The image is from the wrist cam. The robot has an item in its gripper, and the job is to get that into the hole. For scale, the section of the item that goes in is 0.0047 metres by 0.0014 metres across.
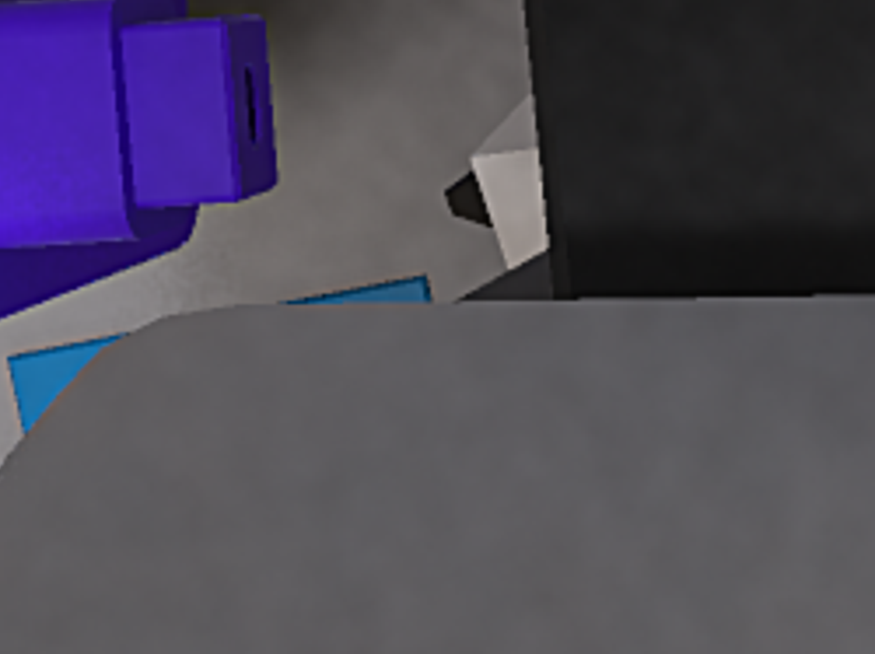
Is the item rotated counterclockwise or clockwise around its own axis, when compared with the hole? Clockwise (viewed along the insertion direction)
Counterclockwise
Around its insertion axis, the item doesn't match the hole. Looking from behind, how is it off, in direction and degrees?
Counter-clockwise by 18.7°
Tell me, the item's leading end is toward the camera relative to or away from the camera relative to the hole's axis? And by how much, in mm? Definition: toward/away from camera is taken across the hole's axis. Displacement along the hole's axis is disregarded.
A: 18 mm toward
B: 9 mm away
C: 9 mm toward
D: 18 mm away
B
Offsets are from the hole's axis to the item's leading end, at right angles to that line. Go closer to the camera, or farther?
Closer.
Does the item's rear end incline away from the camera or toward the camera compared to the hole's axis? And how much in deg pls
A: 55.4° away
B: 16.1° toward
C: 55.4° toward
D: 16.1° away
B
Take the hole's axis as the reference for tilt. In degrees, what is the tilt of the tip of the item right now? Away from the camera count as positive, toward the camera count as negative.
+16.1°
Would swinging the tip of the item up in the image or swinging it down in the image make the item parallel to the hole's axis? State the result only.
Up
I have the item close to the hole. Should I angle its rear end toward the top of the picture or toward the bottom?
Bottom
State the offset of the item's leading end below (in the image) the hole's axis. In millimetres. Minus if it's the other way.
8
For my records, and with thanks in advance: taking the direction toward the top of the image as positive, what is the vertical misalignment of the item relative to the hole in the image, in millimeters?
-8 mm
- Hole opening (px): [253, 105]
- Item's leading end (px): [450, 202]
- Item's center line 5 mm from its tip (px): [512, 194]
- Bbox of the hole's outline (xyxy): [246, 66, 260, 144]
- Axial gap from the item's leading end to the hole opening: 11 mm
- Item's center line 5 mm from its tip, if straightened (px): [519, 197]
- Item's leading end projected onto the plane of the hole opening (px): [298, 213]
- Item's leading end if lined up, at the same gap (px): [413, 94]
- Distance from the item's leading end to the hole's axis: 12 mm
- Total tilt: 16.5°
